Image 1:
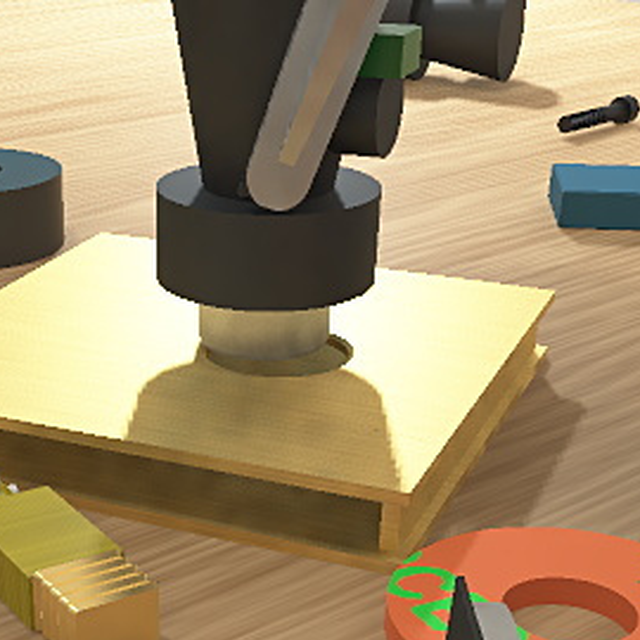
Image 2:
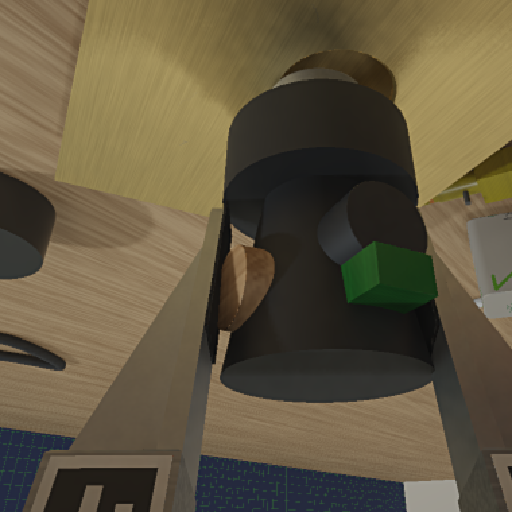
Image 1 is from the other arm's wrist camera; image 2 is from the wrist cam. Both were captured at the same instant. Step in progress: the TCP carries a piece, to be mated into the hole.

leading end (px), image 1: (262, 338)
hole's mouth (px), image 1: (277, 349)
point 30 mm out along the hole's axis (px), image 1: (284, 191)
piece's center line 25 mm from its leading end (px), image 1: (267, 210)
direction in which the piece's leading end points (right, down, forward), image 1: [0.01, 0.87, 0.50]
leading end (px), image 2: (315, 105)
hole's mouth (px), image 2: (335, 96)
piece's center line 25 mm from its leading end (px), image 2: (319, 190)
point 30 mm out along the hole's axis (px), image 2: (343, 201)
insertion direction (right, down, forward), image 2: [0.00, -0.84, 0.54]
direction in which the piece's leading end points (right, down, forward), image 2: [0.00, -0.84, 0.54]
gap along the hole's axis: 0.5 mm
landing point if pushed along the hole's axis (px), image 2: (315, 104)
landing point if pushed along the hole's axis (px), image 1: (262, 341)
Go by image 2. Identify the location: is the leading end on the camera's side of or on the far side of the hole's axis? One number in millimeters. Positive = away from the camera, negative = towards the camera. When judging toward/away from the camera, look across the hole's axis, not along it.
+2.0
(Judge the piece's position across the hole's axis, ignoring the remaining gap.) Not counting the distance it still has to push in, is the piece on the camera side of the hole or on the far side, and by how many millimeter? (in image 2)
On the far side, 2.0 mm.
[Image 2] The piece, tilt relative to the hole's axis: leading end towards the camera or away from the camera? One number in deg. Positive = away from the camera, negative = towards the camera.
0
